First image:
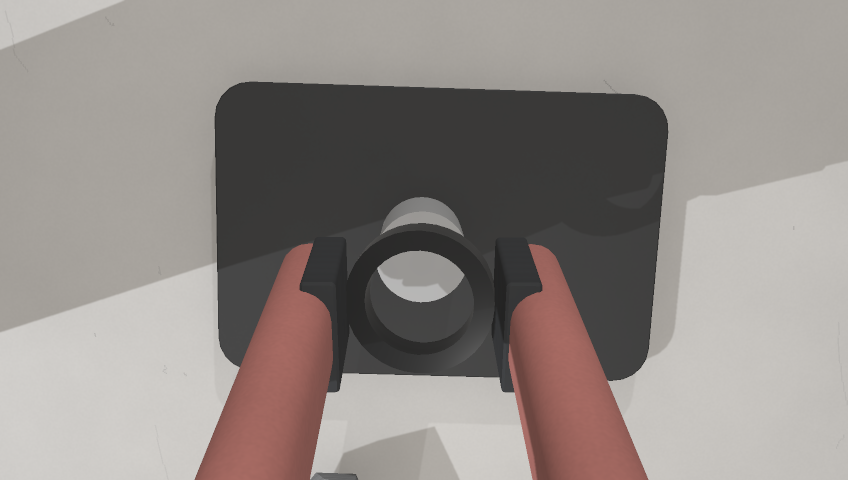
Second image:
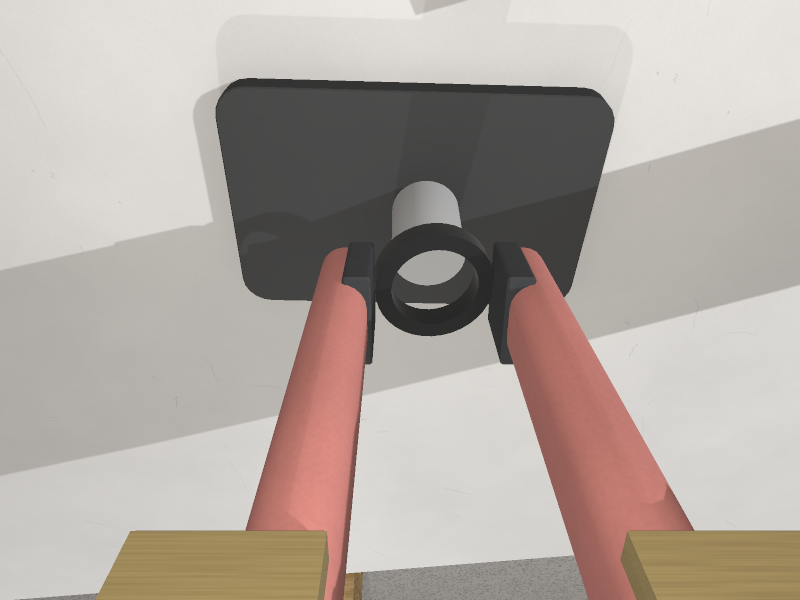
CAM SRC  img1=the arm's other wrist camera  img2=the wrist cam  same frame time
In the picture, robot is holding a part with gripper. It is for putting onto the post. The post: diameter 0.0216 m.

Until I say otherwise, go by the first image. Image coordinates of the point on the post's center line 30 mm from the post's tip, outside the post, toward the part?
(422, 289)
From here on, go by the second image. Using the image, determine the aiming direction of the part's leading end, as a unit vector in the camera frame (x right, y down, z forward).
[-0.10, -0.56, 0.82]
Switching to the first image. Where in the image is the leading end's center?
(422, 293)
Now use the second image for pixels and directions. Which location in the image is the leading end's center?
(431, 274)
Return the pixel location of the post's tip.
(428, 256)
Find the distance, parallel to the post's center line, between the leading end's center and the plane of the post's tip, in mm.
15 mm
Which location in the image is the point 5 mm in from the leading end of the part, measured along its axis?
(434, 284)
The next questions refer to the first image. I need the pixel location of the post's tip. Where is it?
(422, 257)
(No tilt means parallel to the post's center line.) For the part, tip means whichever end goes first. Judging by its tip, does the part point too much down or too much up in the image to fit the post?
up
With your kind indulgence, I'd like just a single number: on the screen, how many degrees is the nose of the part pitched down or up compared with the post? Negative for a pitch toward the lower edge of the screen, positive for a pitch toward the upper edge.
+4°
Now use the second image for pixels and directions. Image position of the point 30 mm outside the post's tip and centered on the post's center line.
(433, 323)
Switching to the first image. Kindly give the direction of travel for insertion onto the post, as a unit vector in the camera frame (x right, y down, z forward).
[-0.01, -0.18, 0.98]
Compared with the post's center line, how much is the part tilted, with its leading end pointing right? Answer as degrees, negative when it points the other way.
6
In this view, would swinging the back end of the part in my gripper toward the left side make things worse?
Yes
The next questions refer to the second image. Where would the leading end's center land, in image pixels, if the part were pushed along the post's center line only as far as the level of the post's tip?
(429, 242)
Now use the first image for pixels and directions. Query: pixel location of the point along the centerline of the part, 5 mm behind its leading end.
(419, 300)
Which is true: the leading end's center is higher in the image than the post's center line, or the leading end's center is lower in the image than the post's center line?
Lower
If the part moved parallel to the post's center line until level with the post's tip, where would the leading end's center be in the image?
(421, 276)
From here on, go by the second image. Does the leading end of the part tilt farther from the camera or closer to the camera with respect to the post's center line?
Farther
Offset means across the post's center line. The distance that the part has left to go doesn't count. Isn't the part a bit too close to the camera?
Yes
